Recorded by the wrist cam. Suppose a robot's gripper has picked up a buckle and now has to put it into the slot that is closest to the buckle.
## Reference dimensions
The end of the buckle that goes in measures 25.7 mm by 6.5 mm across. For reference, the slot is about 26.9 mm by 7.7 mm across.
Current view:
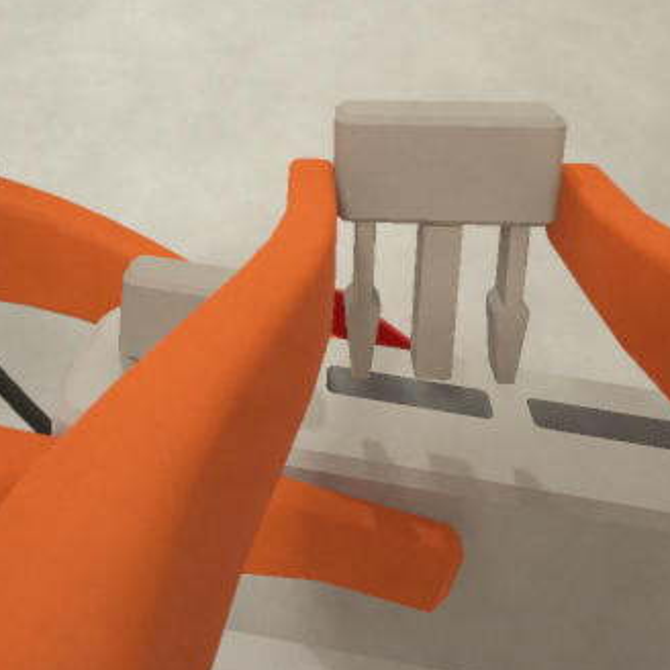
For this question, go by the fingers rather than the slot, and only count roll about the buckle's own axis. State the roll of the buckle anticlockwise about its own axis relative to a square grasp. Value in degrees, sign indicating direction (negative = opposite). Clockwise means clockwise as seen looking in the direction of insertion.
-0.3

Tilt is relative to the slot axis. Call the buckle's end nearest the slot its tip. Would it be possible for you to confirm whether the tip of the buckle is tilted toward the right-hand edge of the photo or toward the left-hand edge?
It is tilted toward the right-hand edge.

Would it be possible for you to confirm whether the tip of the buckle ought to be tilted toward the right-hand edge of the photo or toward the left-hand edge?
It ought to be tilted toward the left-hand edge.

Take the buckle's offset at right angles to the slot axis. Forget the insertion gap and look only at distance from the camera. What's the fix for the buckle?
Move it away from the camera.

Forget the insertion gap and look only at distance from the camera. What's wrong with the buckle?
Too close to the camera.

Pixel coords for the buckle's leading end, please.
(429, 368)

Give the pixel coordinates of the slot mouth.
(408, 391)

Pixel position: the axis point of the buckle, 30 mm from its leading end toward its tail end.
(442, 176)

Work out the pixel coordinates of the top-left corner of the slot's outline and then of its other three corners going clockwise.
(327, 364), (487, 390), (495, 420), (325, 391)

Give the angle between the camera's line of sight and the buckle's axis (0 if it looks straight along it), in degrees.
57.4°

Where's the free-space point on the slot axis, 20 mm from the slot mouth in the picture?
(430, 283)

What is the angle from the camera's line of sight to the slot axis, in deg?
56.0°

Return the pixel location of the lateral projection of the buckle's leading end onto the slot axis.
(420, 330)

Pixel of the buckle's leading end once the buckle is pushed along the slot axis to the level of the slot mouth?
(415, 432)
